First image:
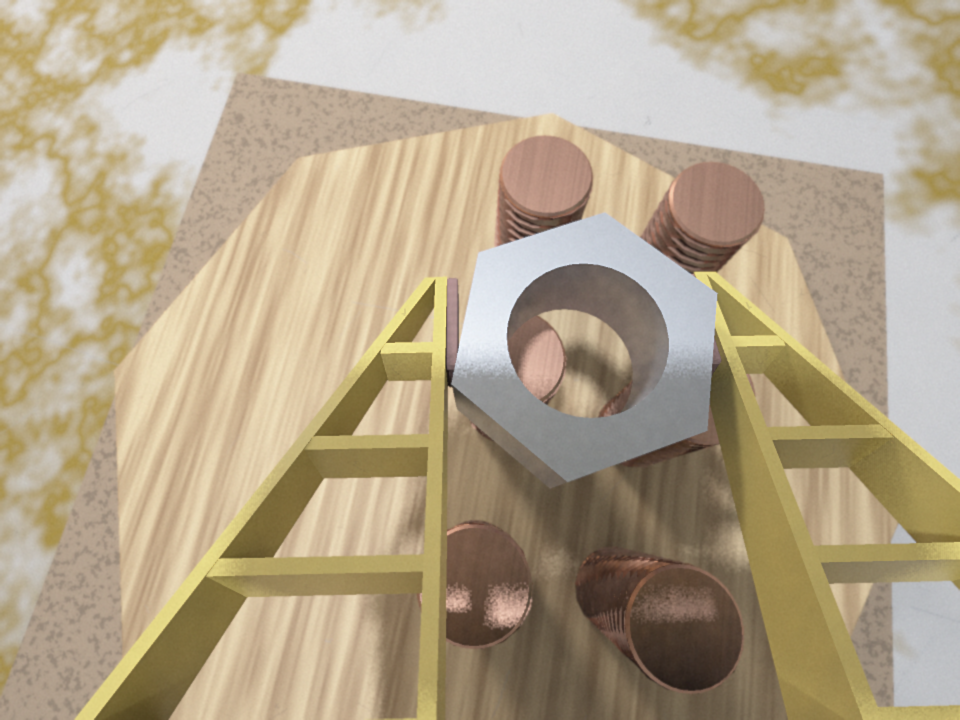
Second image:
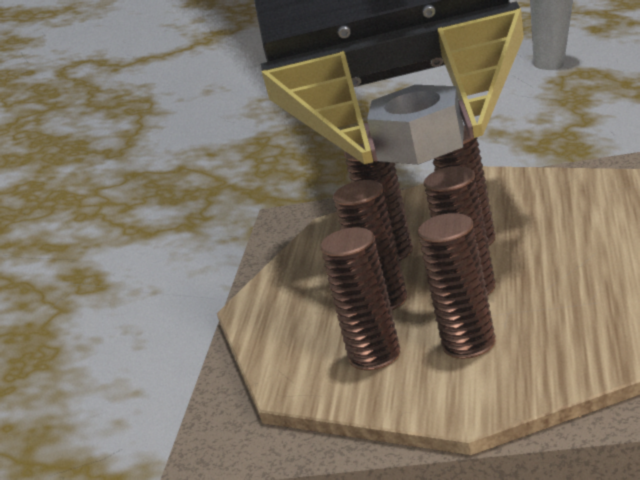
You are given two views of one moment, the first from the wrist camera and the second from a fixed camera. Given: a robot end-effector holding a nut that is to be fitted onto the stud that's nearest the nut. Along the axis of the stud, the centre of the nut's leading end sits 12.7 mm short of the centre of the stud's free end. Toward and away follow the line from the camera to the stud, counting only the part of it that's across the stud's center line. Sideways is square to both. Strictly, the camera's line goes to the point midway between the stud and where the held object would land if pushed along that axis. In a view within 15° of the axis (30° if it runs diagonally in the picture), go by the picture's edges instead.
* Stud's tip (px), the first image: (514, 357)
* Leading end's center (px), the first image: (567, 371)
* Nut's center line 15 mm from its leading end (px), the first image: (584, 342)
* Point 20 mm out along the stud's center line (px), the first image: (522, 319)
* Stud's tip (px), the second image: (448, 176)
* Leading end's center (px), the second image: (420, 144)
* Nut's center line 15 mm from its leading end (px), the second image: (413, 107)
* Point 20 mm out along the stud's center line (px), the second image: (439, 127)
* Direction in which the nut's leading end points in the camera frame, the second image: [0.22, 0.88, 0.43]
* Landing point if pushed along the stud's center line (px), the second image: (427, 175)
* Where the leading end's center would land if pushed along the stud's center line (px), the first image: (556, 388)
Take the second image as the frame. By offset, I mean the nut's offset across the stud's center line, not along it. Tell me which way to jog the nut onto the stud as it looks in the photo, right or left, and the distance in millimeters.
Right, 8 millimeters
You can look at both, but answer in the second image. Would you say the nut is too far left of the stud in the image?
Yes
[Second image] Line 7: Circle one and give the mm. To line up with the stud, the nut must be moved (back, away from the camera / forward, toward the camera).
Forward, toward the camera, 6 mm
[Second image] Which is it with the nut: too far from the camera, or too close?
Too far from the camera, 6 mm.
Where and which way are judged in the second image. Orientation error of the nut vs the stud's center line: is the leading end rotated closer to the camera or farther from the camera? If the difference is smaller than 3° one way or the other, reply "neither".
neither
